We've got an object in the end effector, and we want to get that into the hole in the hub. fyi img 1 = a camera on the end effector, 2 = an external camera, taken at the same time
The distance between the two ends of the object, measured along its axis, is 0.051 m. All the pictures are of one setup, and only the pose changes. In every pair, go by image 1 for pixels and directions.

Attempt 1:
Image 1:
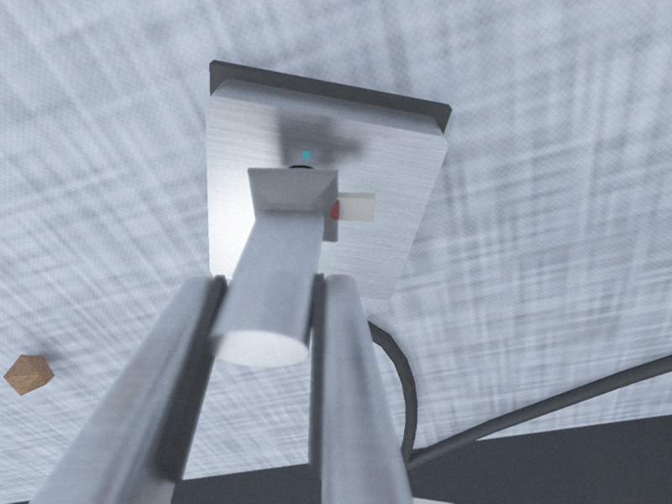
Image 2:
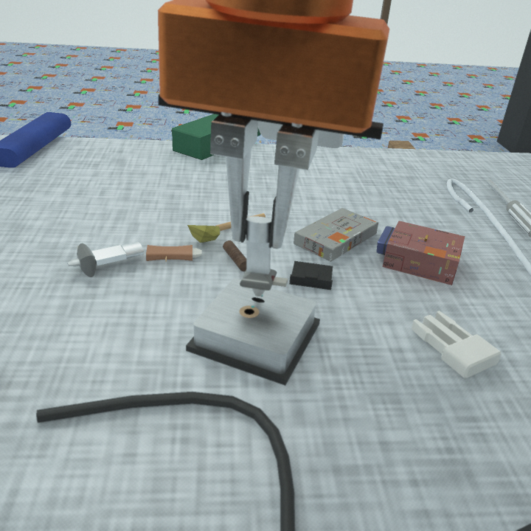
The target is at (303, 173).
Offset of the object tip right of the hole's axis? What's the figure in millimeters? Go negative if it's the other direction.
0

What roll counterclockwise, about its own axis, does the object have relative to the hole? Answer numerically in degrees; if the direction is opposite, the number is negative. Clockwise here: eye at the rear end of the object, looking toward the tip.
+10

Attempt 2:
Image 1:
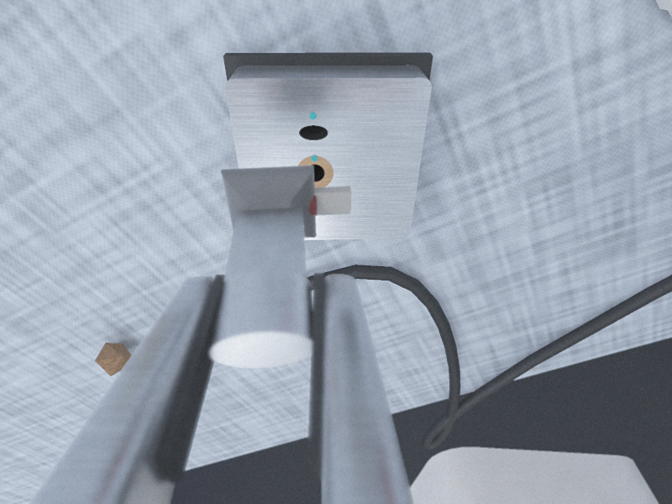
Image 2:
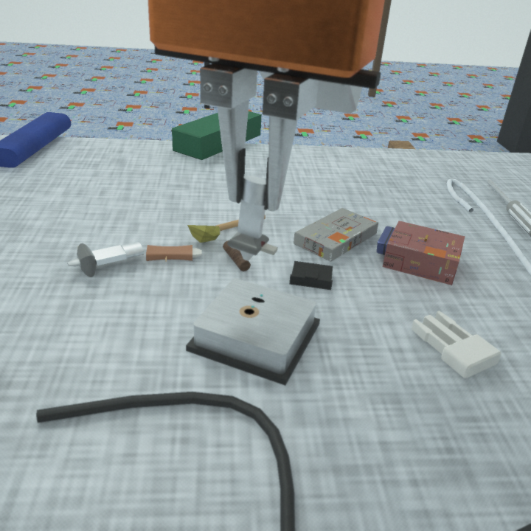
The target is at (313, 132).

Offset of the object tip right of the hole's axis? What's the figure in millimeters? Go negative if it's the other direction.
-9

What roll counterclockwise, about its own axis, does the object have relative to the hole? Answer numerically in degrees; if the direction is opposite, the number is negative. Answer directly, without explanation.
0

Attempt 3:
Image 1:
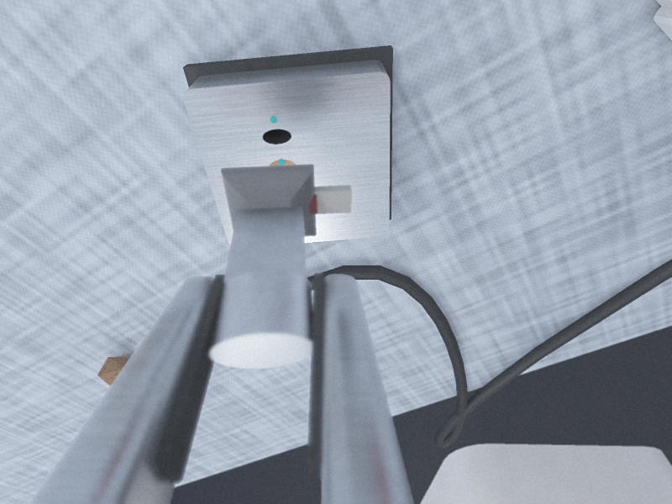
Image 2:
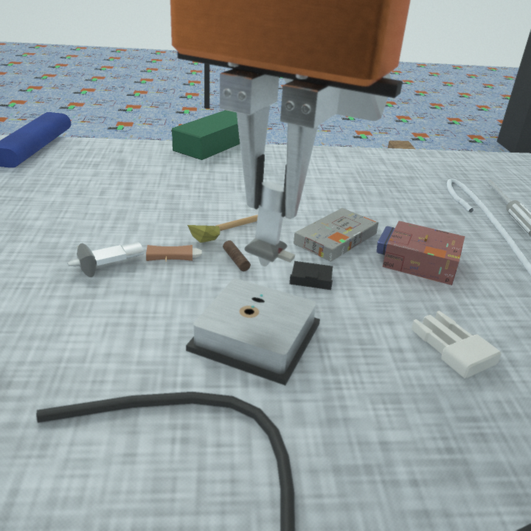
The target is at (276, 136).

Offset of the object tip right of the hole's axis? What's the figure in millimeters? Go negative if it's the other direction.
+2

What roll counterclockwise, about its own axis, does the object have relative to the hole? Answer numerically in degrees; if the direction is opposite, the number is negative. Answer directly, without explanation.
-4

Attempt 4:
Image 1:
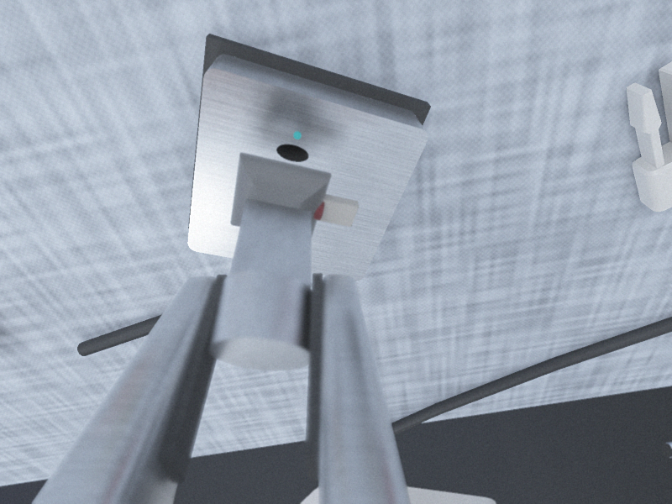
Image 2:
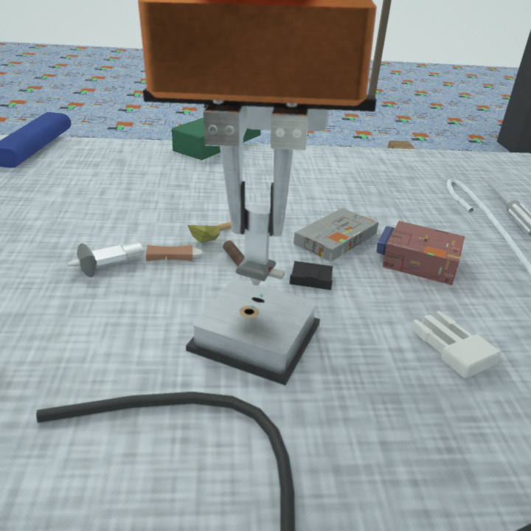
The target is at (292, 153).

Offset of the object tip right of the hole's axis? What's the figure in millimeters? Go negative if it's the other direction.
-2

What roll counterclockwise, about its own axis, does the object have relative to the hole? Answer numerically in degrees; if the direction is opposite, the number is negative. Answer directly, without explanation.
+1

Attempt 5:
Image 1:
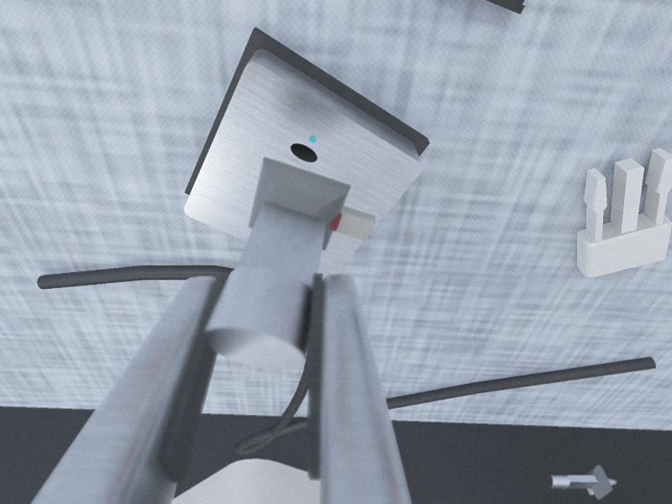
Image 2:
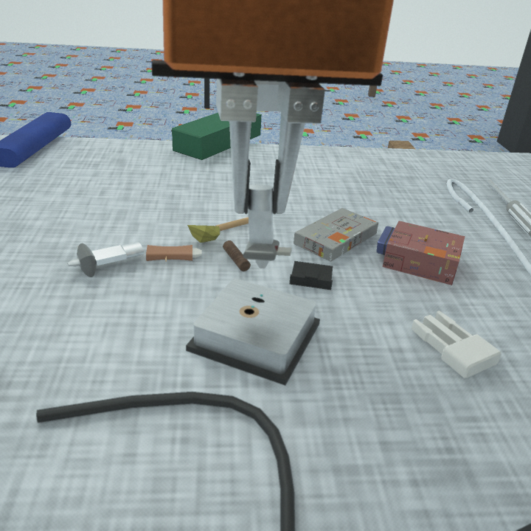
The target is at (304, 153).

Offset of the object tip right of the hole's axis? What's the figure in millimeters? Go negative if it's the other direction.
+1

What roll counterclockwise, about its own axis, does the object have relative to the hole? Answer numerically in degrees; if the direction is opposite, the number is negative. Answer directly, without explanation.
+14

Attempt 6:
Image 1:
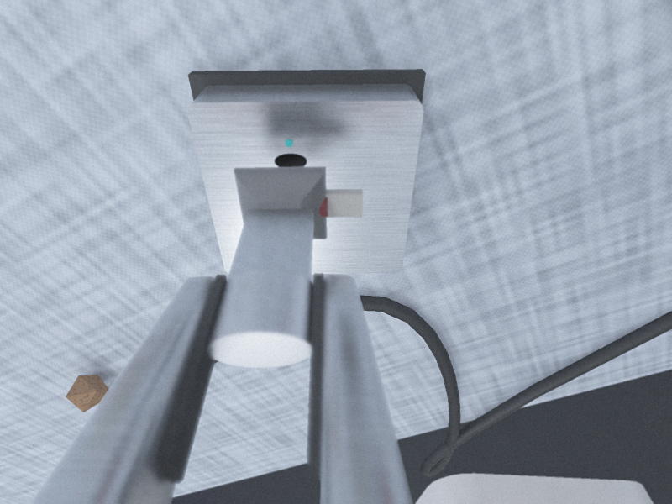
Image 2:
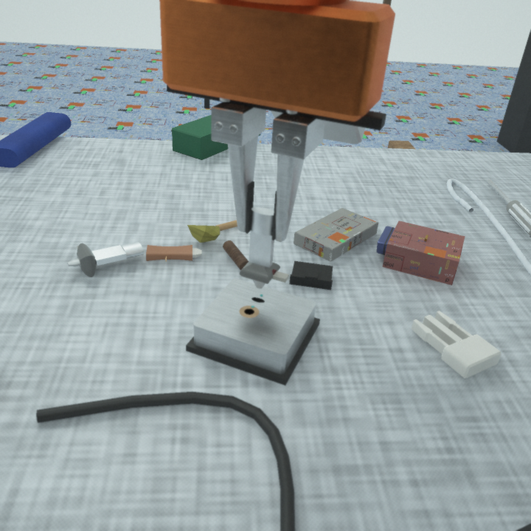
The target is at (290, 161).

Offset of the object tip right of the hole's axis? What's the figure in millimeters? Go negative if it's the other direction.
0

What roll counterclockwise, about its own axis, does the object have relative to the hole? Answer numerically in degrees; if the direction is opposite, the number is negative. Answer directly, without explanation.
0
